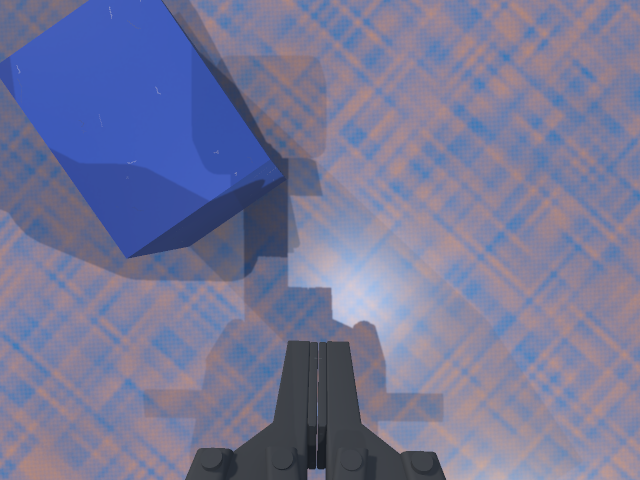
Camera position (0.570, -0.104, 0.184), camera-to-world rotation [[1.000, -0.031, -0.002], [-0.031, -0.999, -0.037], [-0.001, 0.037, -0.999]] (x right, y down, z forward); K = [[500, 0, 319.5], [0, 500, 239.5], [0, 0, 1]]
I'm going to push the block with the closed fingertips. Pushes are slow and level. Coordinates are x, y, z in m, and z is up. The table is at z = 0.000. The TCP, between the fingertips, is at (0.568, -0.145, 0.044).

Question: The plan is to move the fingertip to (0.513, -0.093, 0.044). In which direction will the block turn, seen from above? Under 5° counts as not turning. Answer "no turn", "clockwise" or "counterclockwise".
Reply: clockwise
